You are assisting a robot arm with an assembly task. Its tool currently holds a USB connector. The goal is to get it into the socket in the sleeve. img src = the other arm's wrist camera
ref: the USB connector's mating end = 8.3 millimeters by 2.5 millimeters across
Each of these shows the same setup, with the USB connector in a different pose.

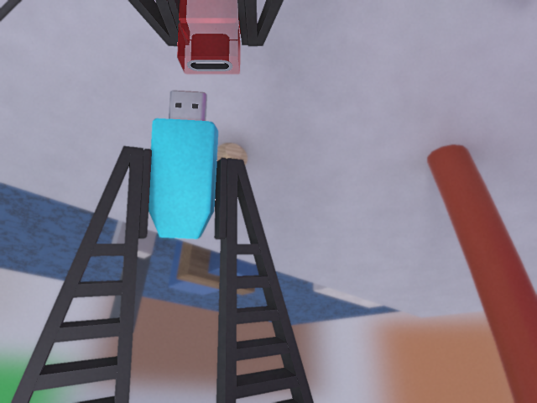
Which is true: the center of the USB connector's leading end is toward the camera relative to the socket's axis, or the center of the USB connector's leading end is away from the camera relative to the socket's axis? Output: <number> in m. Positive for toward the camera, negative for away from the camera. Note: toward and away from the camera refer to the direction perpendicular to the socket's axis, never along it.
0.0000

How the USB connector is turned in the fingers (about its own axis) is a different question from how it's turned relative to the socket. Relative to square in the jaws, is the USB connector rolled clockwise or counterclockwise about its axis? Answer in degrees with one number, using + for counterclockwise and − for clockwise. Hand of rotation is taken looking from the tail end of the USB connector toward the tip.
23

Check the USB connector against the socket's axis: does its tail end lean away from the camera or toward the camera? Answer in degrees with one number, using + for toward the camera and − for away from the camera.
-9
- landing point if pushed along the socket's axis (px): (189, 63)

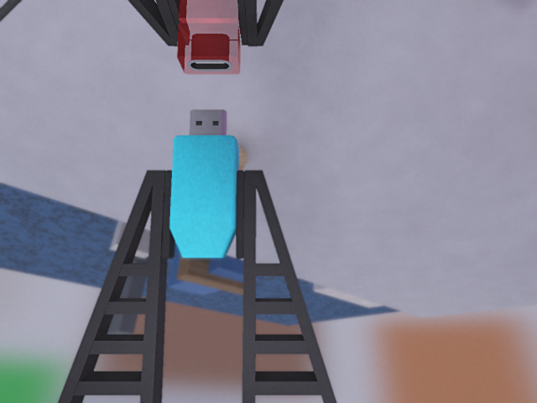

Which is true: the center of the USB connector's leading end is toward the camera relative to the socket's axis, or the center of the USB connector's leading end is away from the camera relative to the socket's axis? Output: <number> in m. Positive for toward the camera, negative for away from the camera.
0.0000

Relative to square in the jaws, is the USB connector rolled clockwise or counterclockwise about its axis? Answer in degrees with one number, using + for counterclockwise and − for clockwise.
0

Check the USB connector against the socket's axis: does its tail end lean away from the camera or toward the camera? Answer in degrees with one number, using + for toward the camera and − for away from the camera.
0
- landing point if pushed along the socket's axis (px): (209, 65)

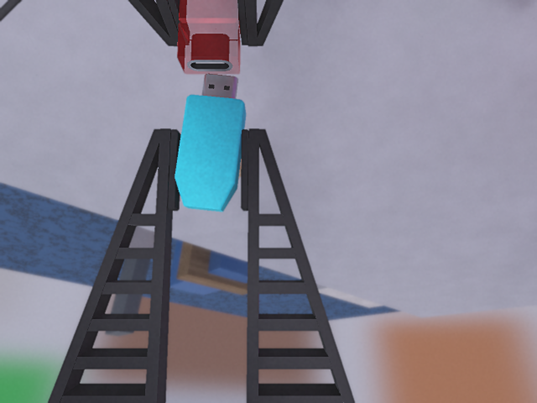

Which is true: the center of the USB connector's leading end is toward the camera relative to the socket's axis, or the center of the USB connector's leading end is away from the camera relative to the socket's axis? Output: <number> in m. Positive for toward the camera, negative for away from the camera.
-0.0037

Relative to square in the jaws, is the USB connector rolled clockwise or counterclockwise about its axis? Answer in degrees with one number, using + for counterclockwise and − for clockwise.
0
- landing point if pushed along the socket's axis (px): (221, 74)

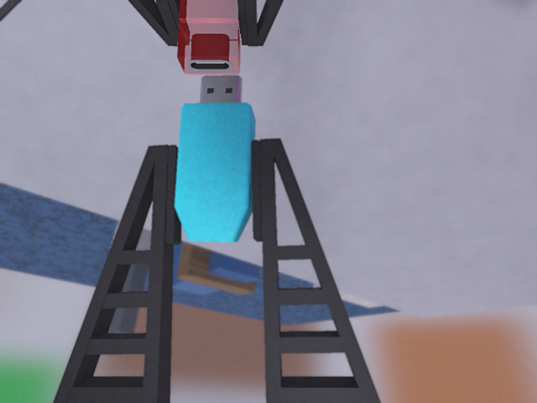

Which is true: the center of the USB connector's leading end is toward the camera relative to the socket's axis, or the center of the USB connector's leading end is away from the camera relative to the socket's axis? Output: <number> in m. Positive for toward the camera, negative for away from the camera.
0.0095

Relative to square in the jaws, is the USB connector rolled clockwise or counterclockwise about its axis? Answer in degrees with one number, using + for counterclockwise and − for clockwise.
0

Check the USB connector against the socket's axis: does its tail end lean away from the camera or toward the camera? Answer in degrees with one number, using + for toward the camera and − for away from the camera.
0
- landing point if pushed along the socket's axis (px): (222, 41)
